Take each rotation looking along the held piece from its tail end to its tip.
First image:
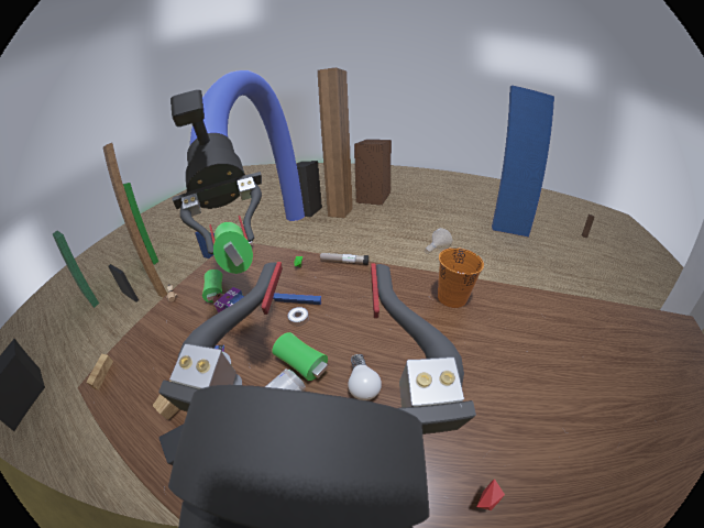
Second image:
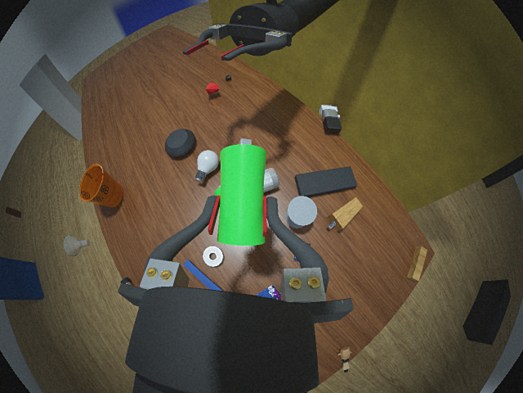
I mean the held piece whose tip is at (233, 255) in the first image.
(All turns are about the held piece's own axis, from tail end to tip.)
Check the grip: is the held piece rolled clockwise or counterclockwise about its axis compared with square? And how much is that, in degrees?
clockwise, 17°
